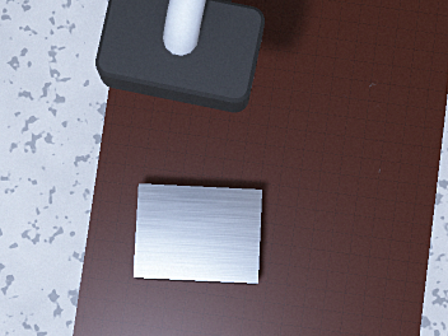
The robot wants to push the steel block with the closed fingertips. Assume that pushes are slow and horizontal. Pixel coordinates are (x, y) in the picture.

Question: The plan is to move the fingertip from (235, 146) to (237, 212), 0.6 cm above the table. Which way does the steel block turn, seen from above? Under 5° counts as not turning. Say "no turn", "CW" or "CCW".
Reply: CW
